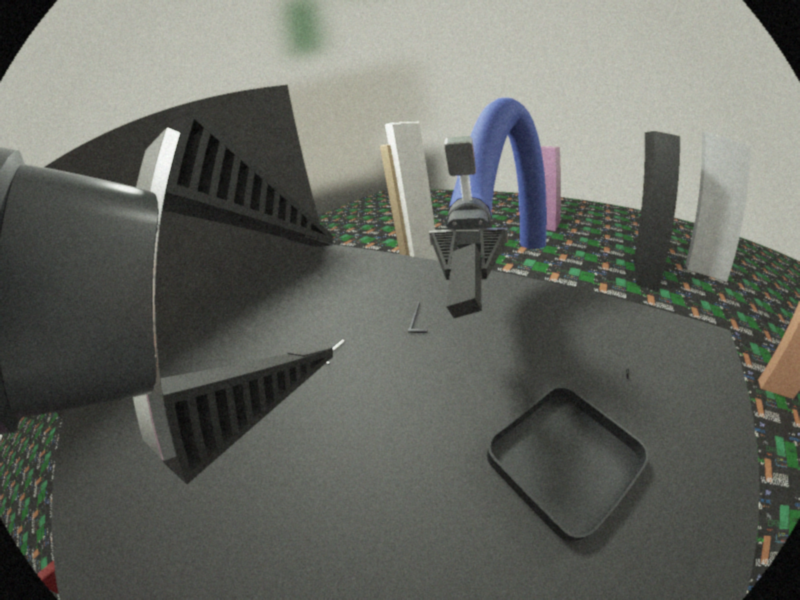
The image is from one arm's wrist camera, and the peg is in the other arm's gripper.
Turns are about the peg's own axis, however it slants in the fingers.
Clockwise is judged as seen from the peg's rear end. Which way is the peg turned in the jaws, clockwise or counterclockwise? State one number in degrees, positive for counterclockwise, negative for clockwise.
-21
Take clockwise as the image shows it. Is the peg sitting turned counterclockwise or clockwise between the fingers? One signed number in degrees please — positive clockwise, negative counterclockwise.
-21
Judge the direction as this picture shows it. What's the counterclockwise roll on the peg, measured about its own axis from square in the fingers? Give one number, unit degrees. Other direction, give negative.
21
